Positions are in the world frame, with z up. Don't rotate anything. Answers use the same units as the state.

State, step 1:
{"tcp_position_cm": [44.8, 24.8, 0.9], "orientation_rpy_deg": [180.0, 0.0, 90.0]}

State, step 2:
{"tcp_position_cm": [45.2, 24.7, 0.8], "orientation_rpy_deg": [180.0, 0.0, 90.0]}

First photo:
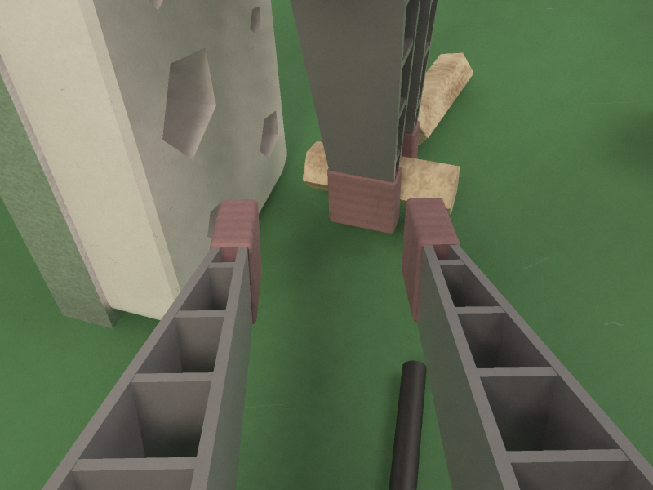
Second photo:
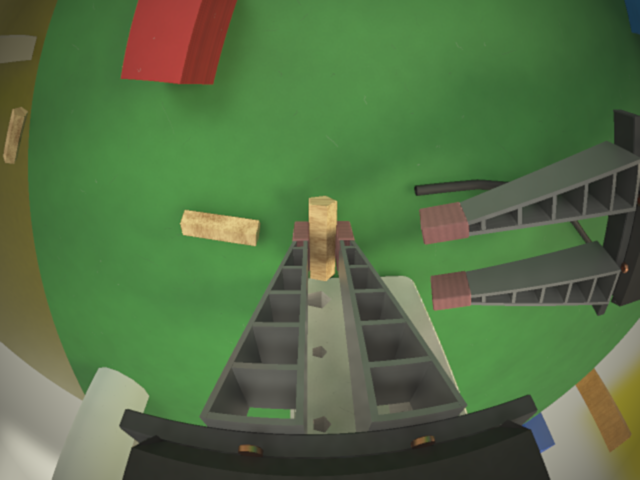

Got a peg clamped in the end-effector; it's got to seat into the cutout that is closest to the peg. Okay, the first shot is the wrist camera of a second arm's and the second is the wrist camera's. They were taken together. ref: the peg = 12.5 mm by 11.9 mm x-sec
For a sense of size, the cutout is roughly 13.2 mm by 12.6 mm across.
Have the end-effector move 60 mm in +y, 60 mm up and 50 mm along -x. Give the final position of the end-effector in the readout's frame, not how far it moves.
[40.2, 30.7, 6.8]

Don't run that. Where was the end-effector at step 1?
[44.8, 24.8, 0.9]
